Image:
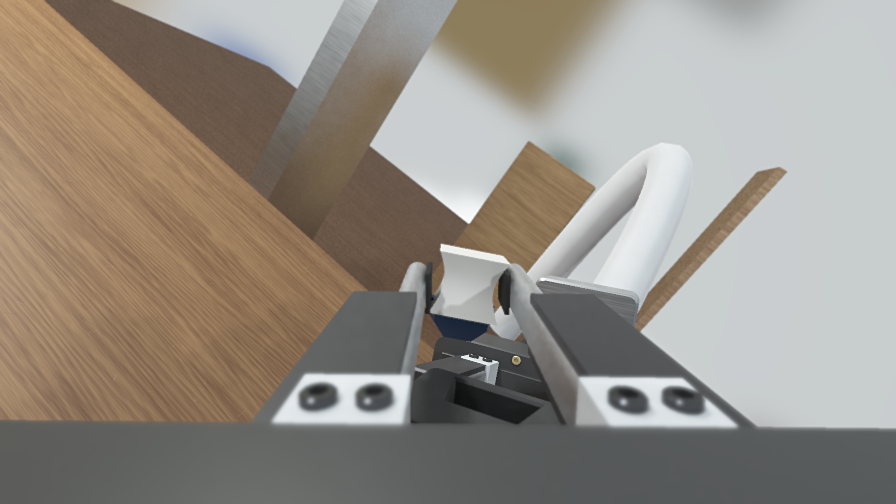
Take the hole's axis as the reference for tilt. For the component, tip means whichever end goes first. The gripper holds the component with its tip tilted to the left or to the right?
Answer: The tip is tilted to the left.
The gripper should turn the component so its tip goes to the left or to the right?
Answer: So the tip goes to the right.
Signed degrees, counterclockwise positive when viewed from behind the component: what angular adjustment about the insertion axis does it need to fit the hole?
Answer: -26
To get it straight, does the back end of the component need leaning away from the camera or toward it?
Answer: Toward the camera
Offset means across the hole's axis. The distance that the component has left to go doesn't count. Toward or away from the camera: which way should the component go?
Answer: Toward the camera
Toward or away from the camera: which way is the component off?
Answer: Away from the camera
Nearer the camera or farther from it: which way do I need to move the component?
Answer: Nearer the camera.
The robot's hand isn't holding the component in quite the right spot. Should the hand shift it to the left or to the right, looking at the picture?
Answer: It should shift it to the right.
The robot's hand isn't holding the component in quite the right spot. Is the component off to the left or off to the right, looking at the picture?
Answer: It's off to the left.
